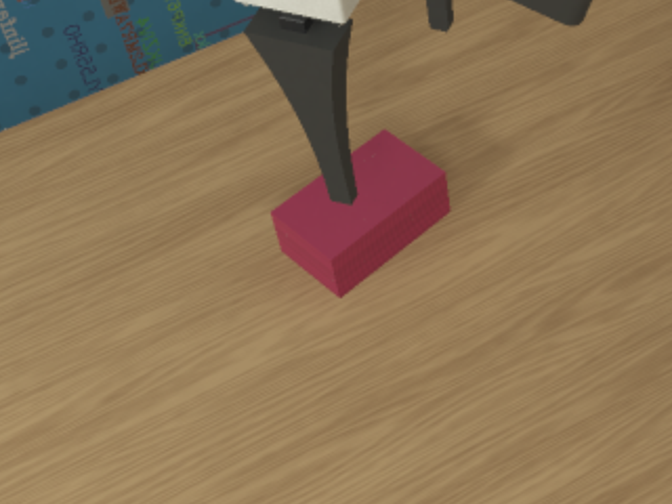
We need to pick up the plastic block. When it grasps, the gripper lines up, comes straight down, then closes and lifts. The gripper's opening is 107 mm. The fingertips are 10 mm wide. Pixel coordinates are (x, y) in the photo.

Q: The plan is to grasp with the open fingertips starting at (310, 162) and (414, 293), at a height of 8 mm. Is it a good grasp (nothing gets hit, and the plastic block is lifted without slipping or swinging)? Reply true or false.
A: true
